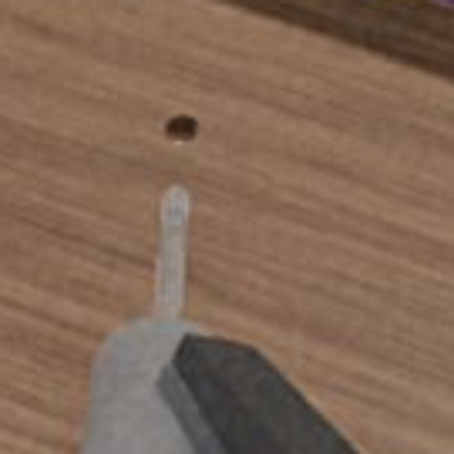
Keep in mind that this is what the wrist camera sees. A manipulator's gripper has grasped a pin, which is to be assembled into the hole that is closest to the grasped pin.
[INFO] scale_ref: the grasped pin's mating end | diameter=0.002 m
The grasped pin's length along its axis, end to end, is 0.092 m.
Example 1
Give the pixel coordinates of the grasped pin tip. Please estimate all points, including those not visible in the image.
(177, 185)
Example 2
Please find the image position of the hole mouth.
(181, 129)
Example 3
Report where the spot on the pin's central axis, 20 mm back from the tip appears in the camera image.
(168, 284)
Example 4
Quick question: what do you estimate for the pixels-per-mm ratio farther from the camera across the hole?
10.5
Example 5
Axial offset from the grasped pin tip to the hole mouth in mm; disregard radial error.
13.3 mm
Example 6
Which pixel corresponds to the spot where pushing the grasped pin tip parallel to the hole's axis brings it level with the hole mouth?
(182, 129)
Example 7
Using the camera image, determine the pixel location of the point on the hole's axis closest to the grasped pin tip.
(177, 185)
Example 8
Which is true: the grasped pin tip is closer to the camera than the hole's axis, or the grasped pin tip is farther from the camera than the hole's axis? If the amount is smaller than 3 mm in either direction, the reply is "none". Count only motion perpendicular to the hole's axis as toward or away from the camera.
none
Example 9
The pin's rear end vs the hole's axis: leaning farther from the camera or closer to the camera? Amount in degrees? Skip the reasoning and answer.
0°
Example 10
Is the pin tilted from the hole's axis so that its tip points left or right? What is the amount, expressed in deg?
0°
